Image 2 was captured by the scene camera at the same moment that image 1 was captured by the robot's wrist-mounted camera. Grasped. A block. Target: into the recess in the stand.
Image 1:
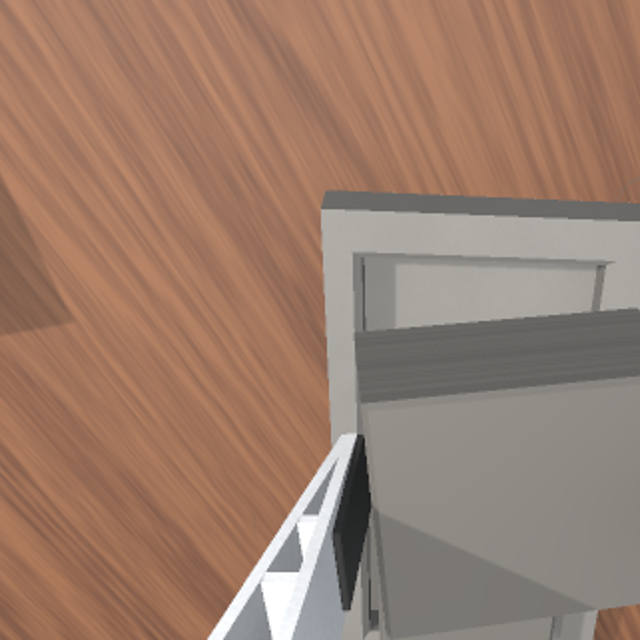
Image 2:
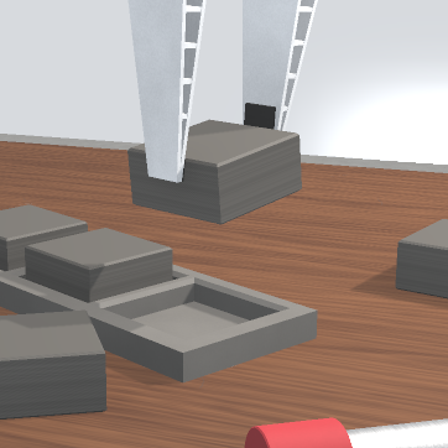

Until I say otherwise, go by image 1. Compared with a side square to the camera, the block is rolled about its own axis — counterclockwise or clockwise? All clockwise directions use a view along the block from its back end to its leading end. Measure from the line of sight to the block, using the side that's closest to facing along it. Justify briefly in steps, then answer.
Across its leading end, its midline runs from (371, 449) to (619, 422)
Square to the camera, that would run from (378, 475) to (618, 395)
So it's rolled about 15° clockwise
Answer: Clockwise
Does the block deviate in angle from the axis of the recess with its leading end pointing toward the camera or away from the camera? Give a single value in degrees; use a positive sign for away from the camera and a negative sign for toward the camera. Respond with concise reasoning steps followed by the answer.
If it were straight, the block would be seen about 34° from end-on
It's seen about 36° from end-on
Its back end leans 36 - 34 = 2° away from the camera, so its leading end points toward the camera
Answer: -2
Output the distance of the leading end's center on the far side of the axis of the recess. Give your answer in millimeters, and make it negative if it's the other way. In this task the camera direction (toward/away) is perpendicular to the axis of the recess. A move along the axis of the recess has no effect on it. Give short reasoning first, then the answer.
Image 1: leading end at (498, 435), recess at (479, 372)
Image 2: leading end at (216, 198), recess at (190, 306)
Let g be the gap along the axis, d the offset away from image 1's camera, and s the offset to the right in image 1
s ≈ 2.4 mm
In image 1 it looks 12.5 mm out along the axis: 0.5 g + 0.87 d - 0.01 s = 12.5
In image 2 it looks 45.6 mm out along the axis: 0.95 g + 0.2 d - 0.25 s = 45.6
Solving: g = 51.9 mm, d = -15.4 mm
Answer: -15.4
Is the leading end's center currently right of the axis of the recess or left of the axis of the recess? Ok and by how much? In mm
Right, 2.4 mm
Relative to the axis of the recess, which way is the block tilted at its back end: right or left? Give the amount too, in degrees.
Right, 6°
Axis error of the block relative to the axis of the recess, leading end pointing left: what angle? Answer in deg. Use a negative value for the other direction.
6
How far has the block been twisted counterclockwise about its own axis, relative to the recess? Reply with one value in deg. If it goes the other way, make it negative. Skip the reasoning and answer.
4
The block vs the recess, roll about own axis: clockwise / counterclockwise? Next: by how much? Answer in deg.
Counterclockwise, 4°
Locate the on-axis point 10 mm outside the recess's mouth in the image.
(482, 392)
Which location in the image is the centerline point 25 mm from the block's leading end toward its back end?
(526, 518)
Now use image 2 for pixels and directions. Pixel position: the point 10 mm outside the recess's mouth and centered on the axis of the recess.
(190, 285)
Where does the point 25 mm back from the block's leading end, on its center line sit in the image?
(212, 140)
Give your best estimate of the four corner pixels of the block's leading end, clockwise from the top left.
(136, 205), (213, 174), (298, 190), (221, 224)
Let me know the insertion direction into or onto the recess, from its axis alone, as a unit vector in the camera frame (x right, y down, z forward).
[0.02, 0.95, 0.32]
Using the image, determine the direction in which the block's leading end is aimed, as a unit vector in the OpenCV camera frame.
[0.10, 0.92, 0.38]
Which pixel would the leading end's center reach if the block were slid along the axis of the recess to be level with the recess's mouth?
(215, 315)
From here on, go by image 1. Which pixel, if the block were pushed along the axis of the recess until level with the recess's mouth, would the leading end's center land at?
(482, 315)
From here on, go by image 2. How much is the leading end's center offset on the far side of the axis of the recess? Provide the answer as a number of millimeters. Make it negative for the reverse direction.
-11.3
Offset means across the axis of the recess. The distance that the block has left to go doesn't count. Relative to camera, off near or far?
Near
